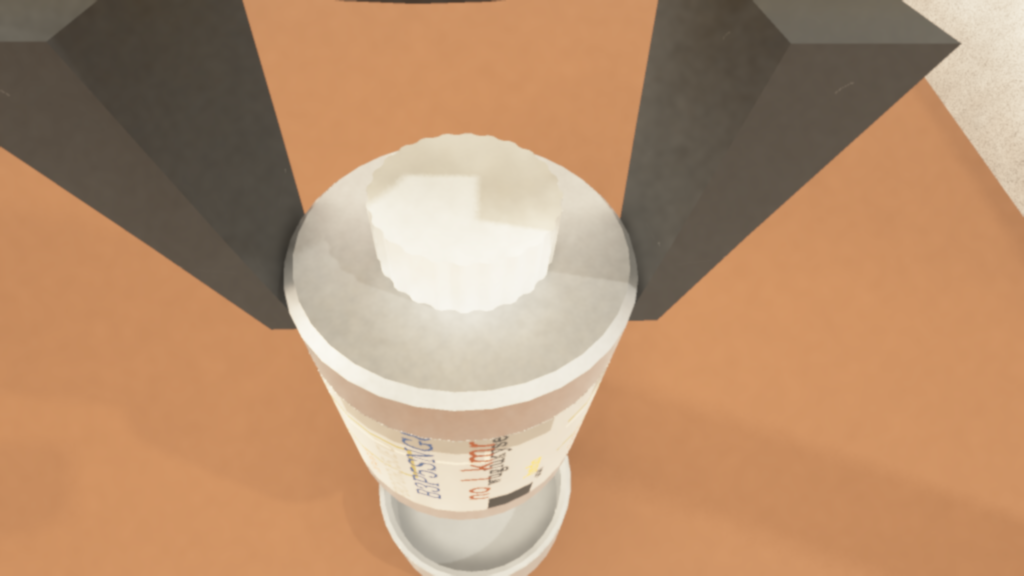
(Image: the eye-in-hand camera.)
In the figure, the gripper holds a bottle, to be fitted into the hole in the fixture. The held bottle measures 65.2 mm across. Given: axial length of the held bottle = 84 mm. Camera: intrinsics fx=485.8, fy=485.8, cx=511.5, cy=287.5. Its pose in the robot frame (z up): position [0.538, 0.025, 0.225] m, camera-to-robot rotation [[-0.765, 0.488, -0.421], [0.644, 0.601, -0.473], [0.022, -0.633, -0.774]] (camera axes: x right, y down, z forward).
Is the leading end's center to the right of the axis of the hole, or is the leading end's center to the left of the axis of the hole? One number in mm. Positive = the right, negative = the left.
-0.4
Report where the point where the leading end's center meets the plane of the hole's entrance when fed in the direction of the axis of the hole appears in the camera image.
(474, 473)
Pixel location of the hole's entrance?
(475, 472)
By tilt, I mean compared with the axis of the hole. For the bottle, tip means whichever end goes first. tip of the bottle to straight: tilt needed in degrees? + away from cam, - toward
-2°
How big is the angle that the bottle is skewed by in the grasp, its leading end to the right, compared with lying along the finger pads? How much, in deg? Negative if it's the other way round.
-3
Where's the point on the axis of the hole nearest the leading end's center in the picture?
(468, 403)
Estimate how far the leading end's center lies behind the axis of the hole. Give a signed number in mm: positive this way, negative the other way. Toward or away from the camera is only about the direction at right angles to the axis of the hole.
-0.2
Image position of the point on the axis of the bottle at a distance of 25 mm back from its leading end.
(467, 364)
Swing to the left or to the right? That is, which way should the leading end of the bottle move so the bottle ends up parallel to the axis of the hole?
right
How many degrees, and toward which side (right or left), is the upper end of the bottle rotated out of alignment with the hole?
2° to the right
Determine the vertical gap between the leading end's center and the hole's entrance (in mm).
61.5
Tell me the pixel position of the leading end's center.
(467, 404)
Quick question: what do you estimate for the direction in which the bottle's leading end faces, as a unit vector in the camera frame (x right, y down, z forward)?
[-0.07, 0.61, 0.79]
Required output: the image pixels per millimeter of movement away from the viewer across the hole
2.5
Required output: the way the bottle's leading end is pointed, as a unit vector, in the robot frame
[0.02, -0.05, -1.00]
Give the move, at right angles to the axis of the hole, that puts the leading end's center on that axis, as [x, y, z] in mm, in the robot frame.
[-0.5, 0.0, 0.0]
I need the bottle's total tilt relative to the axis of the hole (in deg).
3
